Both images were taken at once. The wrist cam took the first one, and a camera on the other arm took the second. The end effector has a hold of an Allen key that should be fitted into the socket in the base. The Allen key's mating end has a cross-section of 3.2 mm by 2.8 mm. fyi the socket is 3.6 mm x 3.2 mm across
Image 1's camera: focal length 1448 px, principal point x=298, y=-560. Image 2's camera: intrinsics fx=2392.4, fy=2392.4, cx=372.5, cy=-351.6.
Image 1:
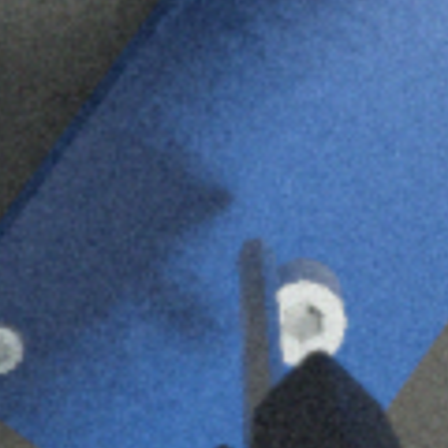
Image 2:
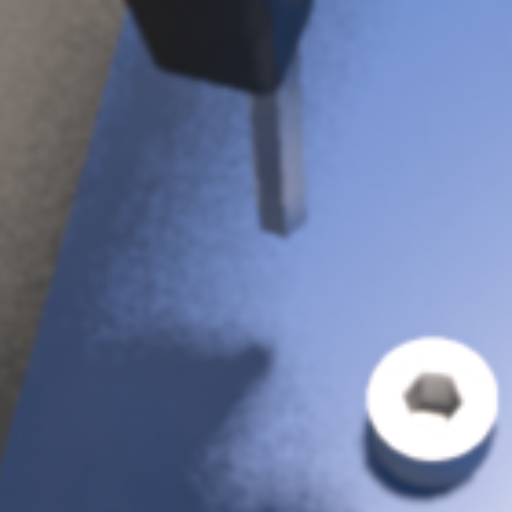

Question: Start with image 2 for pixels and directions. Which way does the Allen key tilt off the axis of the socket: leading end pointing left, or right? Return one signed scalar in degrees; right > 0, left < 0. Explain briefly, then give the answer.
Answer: Leading end at x=281, y=216
10 mm back along its center line: x=275, y=122
If it were straight, that would be at x=271, y=121
The difference has a component of 4.8 px right
At about 17.86 px/mm, that's 4.8 / 17.86 = 0.3 mm
Its back end leans asin(0.3 / 10) = 2° that way, so its leading end points left
So: -2
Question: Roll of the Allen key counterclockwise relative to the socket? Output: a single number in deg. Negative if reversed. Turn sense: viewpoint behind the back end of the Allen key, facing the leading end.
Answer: -9
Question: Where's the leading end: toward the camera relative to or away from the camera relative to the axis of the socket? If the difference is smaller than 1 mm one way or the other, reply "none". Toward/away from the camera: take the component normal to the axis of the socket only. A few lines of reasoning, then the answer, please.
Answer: Image 2: leading end at x=281, y=216, socket at x=432, y=398
Image 1: leading end at x=256, y=253, socket at x=303, y=323
Let g be the gap along the axis, d the offset away from image 2's camera, and s the offset to the right in image 2
s ≈ -8.2 mm
In image 2 it looks 10.4 mm out along the axis: 0.46 g + 0.89 d + 0.05 s = 10.4
In image 1 it looks -5.3 mm out along the axis: 0.51 g - 0.76 d + 0.4 s = -5.3
Solving: g = 8.0 mm, d = 8.0 mm
So: away
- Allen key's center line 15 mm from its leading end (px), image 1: x=262, y=369
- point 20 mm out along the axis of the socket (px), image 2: x=427, y=218
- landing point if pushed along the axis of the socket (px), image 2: x=288, y=287
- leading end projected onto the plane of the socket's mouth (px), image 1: x=255, y=203
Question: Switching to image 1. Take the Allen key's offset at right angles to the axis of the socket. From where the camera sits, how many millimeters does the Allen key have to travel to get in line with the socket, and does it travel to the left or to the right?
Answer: 3.8 mm, to the right
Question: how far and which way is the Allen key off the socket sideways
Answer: 3.8 mm left
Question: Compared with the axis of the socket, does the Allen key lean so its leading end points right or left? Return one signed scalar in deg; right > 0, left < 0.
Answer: -1
